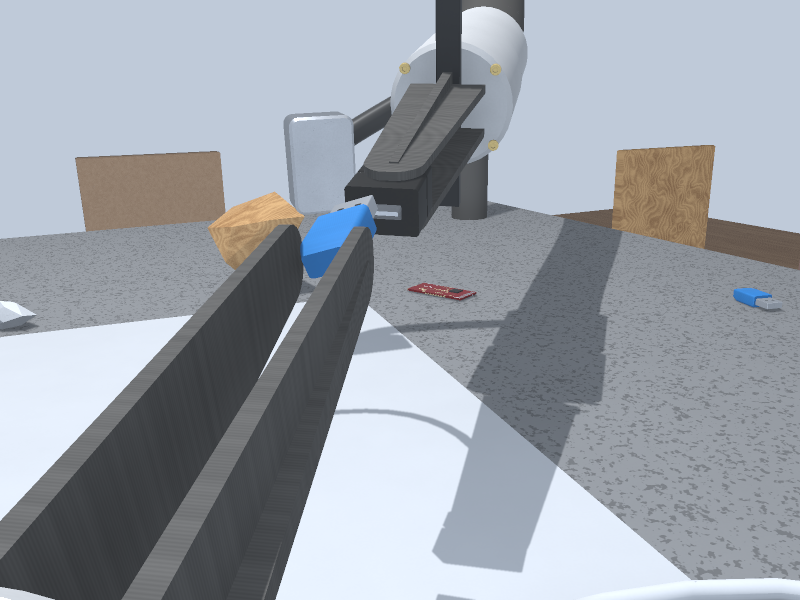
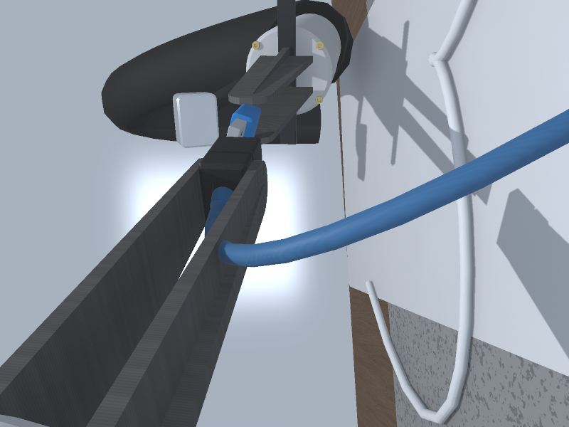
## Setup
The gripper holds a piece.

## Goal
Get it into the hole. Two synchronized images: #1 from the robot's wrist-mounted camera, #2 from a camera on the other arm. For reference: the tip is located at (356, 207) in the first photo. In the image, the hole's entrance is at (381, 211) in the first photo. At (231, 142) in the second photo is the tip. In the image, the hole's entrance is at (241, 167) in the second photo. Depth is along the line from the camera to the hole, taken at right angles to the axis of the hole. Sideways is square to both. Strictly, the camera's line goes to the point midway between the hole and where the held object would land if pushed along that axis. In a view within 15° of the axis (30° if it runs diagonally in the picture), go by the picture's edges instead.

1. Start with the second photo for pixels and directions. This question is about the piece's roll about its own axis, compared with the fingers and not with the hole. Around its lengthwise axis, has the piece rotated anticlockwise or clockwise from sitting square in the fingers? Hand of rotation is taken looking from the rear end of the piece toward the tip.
Anticlockwise
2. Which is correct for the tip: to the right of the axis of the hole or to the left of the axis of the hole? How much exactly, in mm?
Left, 8 mm
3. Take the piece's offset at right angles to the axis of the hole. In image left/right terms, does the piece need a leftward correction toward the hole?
No
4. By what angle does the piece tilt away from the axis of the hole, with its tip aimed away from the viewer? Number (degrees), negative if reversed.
-3.4
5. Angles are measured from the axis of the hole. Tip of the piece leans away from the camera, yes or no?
No
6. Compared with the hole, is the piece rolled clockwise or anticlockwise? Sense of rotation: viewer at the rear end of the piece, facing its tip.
Anticlockwise
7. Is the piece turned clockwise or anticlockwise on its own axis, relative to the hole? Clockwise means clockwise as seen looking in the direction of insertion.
Anticlockwise
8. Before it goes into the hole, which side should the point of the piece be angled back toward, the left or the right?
It should be angled back toward the right.
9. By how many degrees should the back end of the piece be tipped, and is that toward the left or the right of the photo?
2.1°, toward the left.
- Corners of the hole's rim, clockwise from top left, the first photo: (362, 203), (401, 205), (401, 220), (363, 217)
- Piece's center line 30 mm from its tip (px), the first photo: (331, 252)
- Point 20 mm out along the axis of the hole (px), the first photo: (364, 238)
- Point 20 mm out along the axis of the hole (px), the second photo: (253, 146)
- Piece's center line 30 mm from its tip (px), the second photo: (248, 121)
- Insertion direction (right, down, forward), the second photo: [-0.15, 0.50, -0.85]
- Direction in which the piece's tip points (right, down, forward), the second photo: [-0.15, 0.44, -0.89]
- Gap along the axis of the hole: 15 mm
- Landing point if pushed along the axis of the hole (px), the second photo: (220, 157)
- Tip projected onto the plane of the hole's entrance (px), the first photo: (369, 188)
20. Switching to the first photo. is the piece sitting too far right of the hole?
no
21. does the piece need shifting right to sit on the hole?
yes
